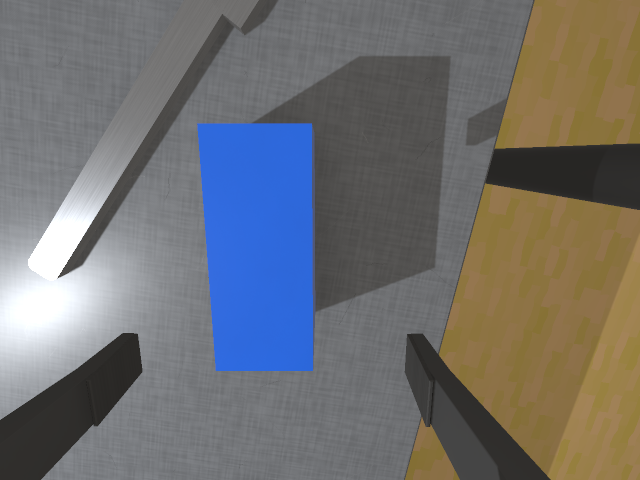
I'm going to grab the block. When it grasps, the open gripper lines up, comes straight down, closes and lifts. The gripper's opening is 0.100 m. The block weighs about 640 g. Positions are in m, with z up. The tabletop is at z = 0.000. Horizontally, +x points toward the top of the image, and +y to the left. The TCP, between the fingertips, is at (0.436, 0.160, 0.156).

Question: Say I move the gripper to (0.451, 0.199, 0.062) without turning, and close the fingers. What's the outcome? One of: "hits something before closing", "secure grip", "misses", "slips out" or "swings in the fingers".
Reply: hits something before closing

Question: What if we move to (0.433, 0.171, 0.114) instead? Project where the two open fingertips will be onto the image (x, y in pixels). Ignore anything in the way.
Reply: (162, 313) and (364, 313)

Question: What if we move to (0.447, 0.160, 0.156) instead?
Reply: (137, 326) and (407, 326)

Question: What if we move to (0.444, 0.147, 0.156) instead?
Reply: (172, 335) and (440, 335)

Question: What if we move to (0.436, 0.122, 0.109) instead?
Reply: (261, 302) and (459, 303)

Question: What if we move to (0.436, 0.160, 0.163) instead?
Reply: (132, 362) and (409, 362)

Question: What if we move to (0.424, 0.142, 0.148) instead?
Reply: (197, 368) and (443, 368)

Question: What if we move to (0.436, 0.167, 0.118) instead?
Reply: (165, 310) and (373, 310)

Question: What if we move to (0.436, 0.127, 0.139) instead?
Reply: (239, 331) and (475, 332)
